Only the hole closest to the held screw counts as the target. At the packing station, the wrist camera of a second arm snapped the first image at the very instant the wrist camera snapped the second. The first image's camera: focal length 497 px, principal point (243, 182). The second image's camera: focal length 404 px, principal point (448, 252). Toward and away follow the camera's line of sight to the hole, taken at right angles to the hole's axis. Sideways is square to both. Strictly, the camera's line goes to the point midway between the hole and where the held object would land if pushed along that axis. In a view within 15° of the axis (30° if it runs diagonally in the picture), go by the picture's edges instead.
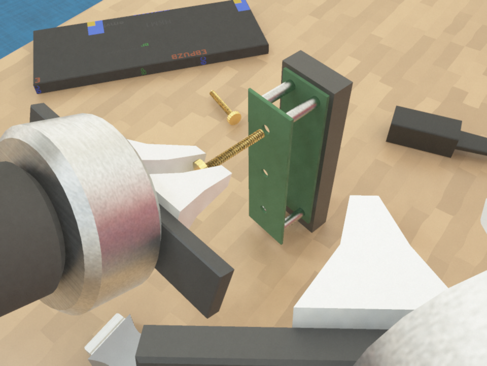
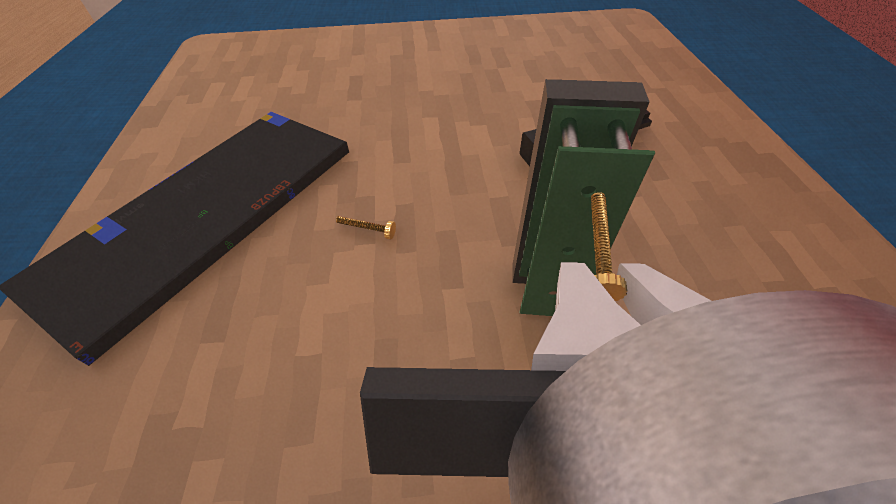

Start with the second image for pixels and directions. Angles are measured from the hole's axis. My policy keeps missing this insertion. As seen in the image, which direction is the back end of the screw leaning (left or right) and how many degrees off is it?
Left, 4.3 degrees
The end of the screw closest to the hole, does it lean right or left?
It leans right.
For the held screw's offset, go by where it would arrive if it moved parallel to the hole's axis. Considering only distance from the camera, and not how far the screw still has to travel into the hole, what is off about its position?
It is too close to the camera
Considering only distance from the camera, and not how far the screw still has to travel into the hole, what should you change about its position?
Move it farther from the camera
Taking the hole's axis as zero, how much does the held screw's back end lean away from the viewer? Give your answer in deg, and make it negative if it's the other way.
+2.6
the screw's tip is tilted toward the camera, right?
yes
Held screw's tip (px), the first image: (262, 132)
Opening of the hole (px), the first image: (265, 129)
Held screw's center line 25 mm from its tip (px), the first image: (213, 163)
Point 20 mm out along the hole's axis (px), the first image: (229, 152)
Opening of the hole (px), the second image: (588, 191)
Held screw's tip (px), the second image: (598, 196)
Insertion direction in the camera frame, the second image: [0.10, -0.77, 0.63]
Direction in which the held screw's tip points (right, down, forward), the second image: [0.15, -0.81, 0.56]
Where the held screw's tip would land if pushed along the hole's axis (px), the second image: (596, 187)
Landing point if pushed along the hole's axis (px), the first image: (268, 128)
